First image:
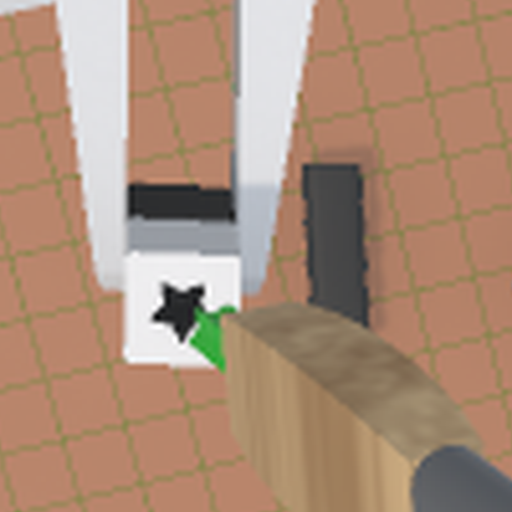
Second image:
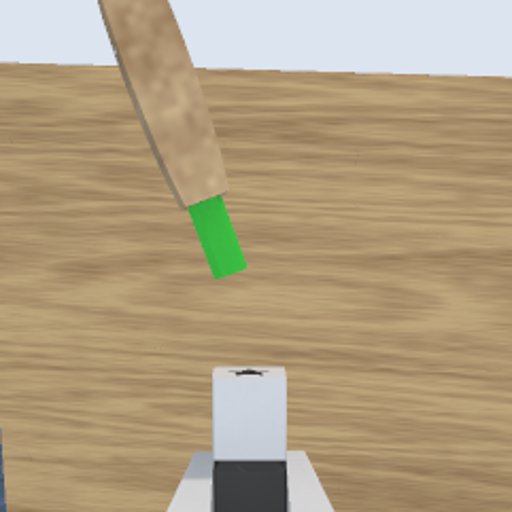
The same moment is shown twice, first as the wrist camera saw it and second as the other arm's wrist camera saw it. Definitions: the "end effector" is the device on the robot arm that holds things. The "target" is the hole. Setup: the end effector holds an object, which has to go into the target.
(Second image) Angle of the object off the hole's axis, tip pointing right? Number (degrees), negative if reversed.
20
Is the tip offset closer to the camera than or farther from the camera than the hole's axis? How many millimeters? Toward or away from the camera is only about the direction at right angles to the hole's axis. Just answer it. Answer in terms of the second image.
2.4 mm closer
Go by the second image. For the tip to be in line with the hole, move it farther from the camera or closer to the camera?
farther
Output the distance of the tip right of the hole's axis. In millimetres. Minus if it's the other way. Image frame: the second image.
-2.0
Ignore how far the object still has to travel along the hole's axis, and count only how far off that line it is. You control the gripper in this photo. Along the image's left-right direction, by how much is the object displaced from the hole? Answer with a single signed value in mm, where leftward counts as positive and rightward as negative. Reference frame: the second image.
+2.0 mm
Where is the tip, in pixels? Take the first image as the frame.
[213, 328]
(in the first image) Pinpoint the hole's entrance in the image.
[182, 310]
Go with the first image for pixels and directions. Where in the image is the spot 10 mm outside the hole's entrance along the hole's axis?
[184, 347]
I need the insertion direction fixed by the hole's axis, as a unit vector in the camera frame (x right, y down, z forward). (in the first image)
[-0.24, -0.38, 0.90]
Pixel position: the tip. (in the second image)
[231, 273]
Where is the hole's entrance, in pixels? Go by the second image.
[249, 372]
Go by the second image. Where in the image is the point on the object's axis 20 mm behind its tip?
[172, 115]
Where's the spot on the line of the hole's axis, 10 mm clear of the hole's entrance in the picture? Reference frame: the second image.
[248, 293]
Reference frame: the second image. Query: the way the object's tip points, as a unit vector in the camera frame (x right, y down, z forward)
[0.35, 0.92, 0.18]
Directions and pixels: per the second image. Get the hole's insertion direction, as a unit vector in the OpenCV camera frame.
[0.01, 0.98, 0.19]
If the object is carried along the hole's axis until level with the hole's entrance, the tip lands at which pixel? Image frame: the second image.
[232, 375]
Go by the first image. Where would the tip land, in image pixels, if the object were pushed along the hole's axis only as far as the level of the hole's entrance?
[208, 282]
